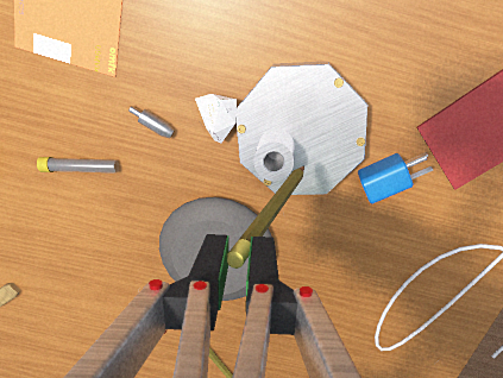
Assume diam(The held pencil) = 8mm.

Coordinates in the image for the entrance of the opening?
[273, 162]

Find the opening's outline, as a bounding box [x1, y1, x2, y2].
[263, 152, 283, 171]

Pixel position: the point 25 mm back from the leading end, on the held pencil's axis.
[296, 176]

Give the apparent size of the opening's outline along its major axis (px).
20

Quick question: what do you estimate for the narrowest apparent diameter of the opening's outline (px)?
19

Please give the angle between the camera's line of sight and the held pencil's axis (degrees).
19.9

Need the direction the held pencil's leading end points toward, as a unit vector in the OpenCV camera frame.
[0.28, -0.45, 0.85]

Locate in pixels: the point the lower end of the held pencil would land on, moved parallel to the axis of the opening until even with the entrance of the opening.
[304, 165]

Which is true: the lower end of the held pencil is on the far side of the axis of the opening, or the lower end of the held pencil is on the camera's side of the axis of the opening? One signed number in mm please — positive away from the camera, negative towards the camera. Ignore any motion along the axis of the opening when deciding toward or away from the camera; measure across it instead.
0.3

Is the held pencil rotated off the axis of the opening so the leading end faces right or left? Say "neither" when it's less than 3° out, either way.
Right

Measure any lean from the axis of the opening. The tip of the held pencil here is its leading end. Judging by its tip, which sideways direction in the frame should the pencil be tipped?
Left

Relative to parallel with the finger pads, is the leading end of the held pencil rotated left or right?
Right

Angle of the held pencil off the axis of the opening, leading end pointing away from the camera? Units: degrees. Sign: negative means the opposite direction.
0.4

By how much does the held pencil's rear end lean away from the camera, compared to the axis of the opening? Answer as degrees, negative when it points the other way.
-0.4
